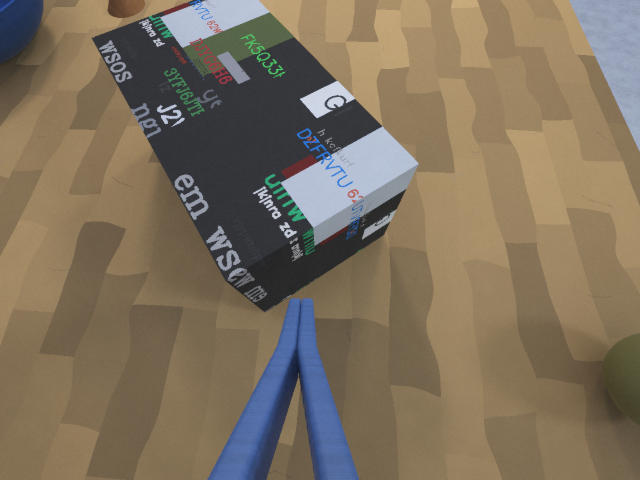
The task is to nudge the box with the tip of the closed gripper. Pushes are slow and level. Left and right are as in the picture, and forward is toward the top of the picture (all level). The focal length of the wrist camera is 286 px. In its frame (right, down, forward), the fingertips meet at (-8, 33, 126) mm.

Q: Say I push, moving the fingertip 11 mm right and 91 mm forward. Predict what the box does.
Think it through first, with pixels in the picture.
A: The push goes from (302, 315) to (325, 149).
In the picture, it goes mostly up.
The center of mass is at (252, 146). Projected to the push's height, it's at (242, 115).
The push's line passes right of the center of mass.
Pushing up, right of the center of mass, turns it counterclockwise.
Answer: It slides, and turns counterclockwise by about 20° (seen from above).

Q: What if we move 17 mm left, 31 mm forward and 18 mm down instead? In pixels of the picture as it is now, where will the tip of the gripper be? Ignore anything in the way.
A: (275, 262)

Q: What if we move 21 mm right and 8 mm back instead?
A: (350, 334)

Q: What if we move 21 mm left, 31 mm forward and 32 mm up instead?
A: (243, 221)
